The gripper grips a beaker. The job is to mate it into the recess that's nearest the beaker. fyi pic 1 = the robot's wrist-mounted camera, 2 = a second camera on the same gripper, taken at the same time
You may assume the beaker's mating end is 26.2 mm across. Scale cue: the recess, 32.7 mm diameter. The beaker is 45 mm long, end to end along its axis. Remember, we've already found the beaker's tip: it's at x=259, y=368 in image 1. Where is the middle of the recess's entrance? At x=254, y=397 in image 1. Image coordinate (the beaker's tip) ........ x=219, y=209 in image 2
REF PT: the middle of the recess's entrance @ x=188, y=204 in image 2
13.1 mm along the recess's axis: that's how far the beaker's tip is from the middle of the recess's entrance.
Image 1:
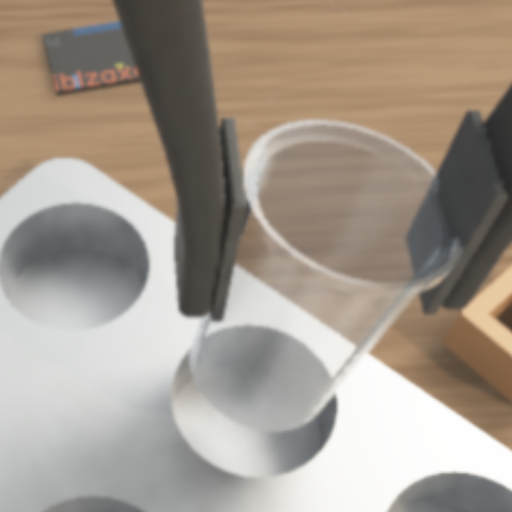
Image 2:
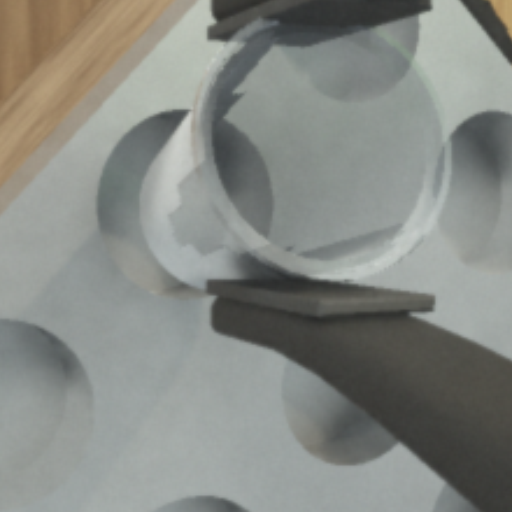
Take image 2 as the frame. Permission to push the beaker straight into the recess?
No. Tilt the beaker's tail end 10.8° toward the bottom of the picture and 6.9° further from the camera, pivoting on its tip. Then slide it straight in.
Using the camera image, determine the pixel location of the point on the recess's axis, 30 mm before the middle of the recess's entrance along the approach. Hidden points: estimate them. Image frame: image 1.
x=277, y=322
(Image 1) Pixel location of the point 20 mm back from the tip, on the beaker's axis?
x=296, y=302
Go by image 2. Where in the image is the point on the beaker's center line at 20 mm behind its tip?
x=260, y=183
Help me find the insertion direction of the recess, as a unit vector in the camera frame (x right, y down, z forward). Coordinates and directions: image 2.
[-0.23, 0.02, 0.97]
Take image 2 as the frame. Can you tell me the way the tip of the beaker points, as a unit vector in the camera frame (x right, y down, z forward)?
[-0.11, 0.20, 0.97]
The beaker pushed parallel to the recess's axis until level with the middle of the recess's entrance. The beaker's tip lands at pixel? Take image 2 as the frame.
x=188, y=209
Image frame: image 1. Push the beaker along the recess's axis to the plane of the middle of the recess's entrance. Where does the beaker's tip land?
x=250, y=398
